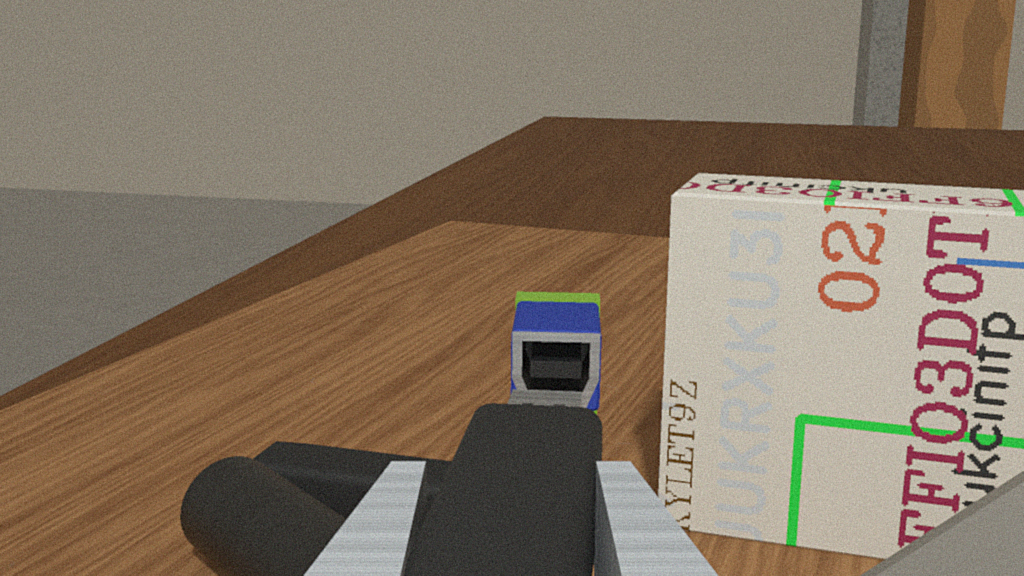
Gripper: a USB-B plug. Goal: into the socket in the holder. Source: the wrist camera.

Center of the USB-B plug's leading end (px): [547, 419]
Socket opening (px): [555, 371]
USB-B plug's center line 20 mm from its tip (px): [528, 490]
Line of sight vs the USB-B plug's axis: 21°
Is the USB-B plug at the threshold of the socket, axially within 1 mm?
No
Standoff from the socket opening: 1.15 cm
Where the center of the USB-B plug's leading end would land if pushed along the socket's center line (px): [549, 388]
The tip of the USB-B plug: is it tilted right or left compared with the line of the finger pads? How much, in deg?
7° right
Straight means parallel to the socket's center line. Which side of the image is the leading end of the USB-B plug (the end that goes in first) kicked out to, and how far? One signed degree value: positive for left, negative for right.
-4°
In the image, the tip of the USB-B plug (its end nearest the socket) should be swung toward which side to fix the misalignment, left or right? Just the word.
left
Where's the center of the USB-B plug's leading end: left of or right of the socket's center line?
Left
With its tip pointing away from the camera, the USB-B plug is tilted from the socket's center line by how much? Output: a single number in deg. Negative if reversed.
0
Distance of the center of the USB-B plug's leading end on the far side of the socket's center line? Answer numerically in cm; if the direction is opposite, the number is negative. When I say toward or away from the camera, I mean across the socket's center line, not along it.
0.22
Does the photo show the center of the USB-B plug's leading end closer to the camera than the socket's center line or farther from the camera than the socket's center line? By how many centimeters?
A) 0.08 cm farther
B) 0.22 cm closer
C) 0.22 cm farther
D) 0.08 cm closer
C
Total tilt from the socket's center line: 4°
